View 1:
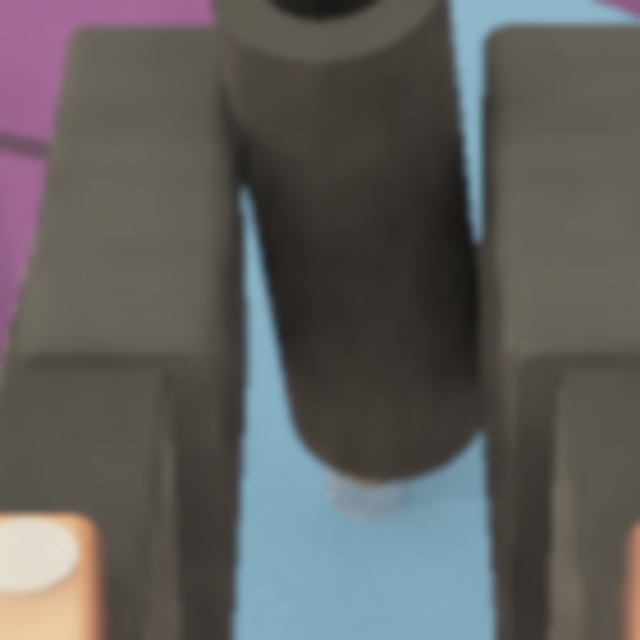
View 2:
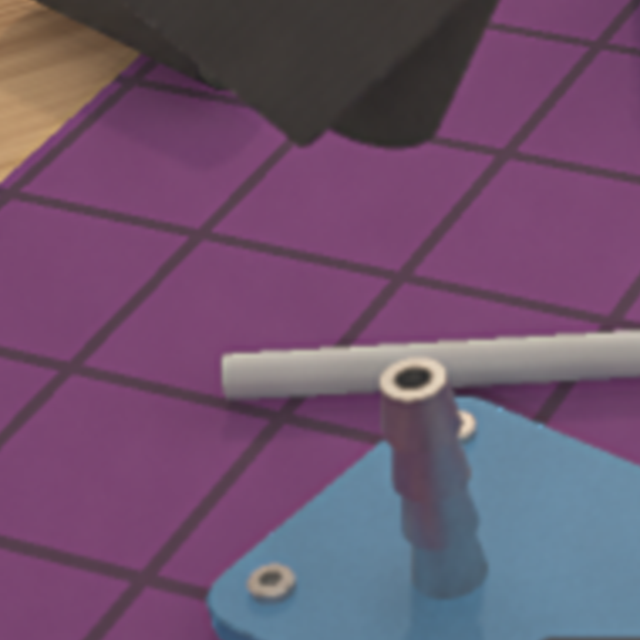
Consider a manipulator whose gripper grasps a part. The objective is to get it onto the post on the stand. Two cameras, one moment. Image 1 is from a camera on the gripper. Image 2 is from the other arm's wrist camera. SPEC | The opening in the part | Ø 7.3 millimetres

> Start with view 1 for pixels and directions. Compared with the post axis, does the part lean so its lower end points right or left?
right
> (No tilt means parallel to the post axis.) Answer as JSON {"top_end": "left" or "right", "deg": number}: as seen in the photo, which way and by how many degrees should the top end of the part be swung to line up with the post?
{"top_end": "right", "deg": 5}
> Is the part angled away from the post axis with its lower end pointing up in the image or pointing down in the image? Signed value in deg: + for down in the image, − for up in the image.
28
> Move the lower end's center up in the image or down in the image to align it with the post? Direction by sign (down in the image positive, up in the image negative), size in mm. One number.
0.6
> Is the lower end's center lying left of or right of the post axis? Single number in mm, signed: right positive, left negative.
1.3
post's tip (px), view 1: (368, 450)
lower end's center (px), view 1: (389, 398)
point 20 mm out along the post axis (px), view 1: (368, 421)
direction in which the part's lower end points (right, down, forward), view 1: [0.12, 0.70, 0.70]
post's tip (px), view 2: (413, 378)
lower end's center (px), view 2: (360, 96)
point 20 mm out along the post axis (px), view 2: (375, 178)
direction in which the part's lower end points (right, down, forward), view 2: [-0.46, 0.68, 0.57]
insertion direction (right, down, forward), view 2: [0.02, 0.75, 0.66]
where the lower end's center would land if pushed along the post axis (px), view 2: (415, 388)
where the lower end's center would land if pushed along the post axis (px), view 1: (386, 442)
